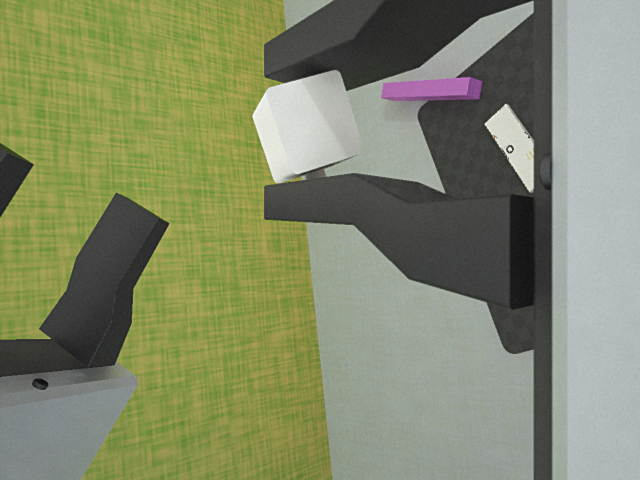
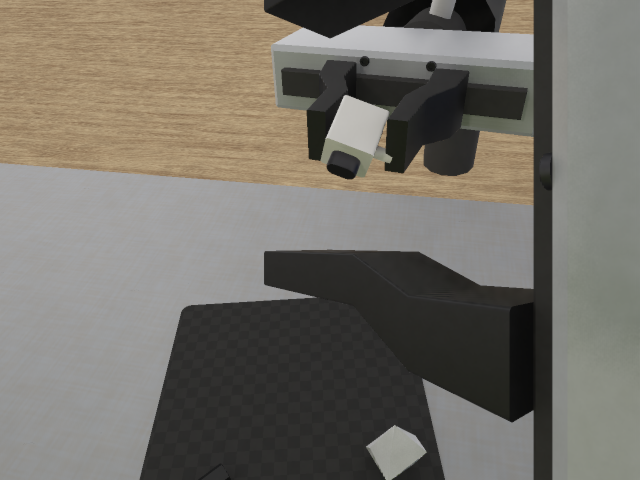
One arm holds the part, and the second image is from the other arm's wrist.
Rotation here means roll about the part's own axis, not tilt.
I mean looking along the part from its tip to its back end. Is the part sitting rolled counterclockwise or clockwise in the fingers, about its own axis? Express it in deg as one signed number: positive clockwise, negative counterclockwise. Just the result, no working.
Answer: 19
